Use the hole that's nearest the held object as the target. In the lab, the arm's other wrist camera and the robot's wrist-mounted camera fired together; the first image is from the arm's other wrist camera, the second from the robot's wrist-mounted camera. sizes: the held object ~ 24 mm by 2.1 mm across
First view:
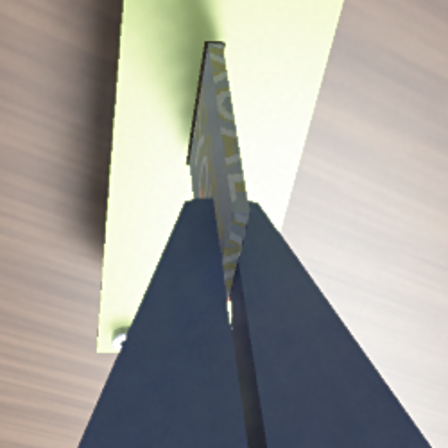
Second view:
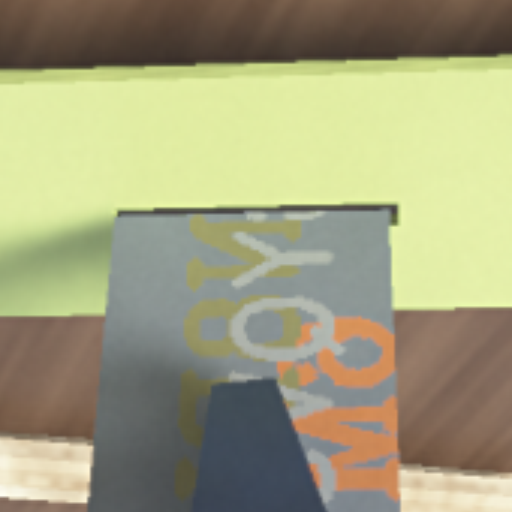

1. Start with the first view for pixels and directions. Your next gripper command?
It's lined up and straight, so guide it straight in.
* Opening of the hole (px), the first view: (204, 107)
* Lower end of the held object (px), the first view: (204, 106)
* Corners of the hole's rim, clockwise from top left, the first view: (204, 40), (226, 41), (204, 165), (185, 165)
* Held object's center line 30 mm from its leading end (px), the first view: (225, 263)
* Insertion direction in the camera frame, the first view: [-0.10, -0.73, 0.67]
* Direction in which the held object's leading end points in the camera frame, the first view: [-0.10, -0.73, 0.67]
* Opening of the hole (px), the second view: (256, 217)
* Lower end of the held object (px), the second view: (252, 219)
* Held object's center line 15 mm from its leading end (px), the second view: (248, 355)
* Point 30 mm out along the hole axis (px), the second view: (248, 509)
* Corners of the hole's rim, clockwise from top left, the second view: (112, 209), (399, 202), (398, 226), (117, 232)
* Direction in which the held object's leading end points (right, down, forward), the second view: [0.03, -0.81, 0.59]
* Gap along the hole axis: 0.2 mm
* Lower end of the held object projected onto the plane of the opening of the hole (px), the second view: (252, 218)
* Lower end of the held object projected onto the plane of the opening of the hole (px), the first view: (204, 105)
